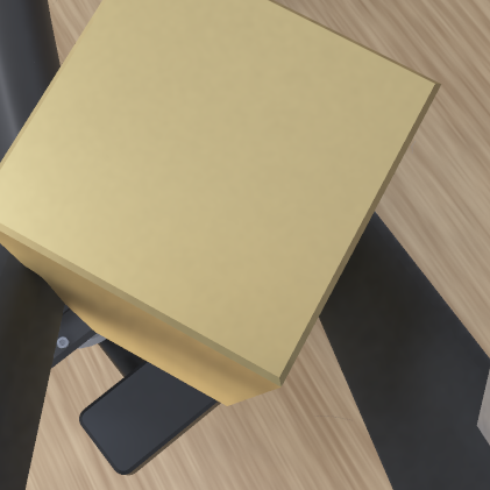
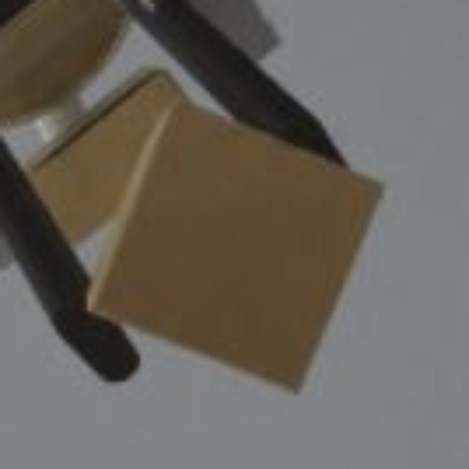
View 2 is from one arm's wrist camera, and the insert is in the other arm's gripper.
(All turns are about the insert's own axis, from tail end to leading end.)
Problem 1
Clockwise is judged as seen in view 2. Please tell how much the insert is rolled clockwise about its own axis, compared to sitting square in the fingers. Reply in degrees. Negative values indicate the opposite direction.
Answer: -29.0
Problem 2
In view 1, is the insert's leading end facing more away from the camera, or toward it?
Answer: away
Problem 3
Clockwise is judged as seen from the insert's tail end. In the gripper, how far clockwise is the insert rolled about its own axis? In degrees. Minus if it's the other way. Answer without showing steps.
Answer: 29.0
